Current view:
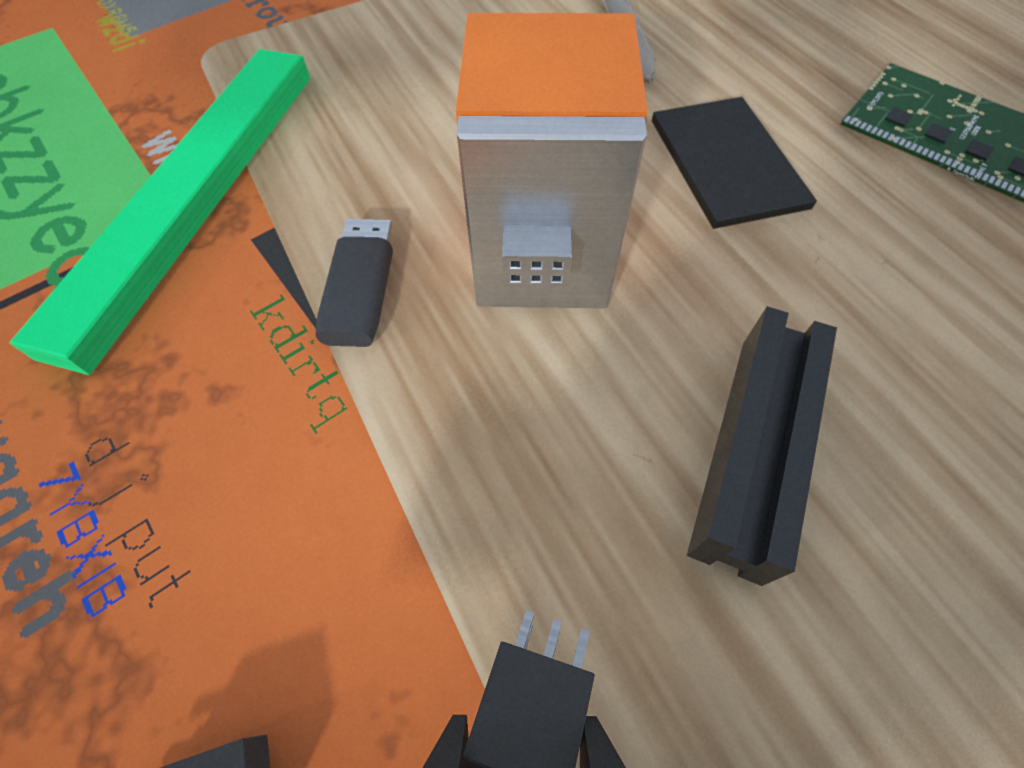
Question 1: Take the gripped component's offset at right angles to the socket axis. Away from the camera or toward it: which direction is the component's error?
Away from the camera.

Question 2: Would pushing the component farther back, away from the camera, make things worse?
Yes

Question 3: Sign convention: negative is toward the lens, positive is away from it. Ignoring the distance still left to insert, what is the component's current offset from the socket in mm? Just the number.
5

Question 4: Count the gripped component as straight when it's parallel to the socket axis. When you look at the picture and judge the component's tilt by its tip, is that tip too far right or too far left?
The tip is too far right.

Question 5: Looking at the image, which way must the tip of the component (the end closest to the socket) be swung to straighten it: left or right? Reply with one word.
left

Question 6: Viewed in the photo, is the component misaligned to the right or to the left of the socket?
Right

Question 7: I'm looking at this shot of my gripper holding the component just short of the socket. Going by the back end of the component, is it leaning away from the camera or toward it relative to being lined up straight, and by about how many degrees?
Toward the camera, 16°

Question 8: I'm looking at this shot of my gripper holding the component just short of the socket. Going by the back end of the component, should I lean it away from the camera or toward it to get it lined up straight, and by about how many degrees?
Away from the camera, 16°

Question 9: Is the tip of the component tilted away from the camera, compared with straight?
Yes
